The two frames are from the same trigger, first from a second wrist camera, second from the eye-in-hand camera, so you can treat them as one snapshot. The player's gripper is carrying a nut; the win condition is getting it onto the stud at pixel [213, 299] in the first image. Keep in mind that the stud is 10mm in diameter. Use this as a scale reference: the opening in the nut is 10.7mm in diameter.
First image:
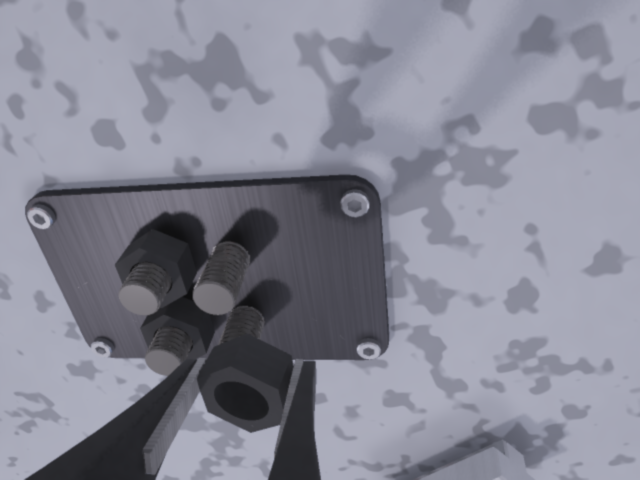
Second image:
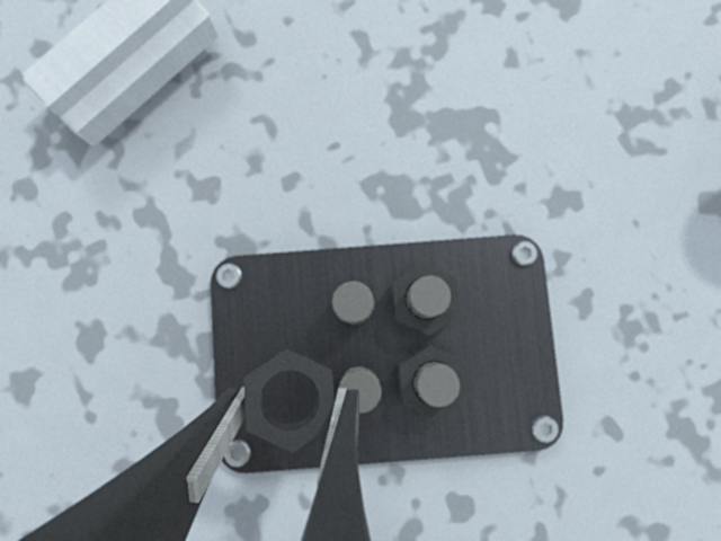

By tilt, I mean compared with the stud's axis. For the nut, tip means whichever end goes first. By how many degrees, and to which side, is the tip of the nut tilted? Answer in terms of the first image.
6° to the right
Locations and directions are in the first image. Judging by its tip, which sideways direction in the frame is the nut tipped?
Right
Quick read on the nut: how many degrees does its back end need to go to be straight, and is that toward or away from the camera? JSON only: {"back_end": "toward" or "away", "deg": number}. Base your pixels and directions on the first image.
{"back_end": "toward", "deg": 4}
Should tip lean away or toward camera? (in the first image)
away
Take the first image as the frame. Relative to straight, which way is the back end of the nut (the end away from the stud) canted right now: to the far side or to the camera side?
Far side
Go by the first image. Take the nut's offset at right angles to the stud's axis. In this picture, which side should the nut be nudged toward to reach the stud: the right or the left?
It should be nudged toward the left.
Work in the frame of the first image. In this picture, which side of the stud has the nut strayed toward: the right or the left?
It has strayed toward the right.
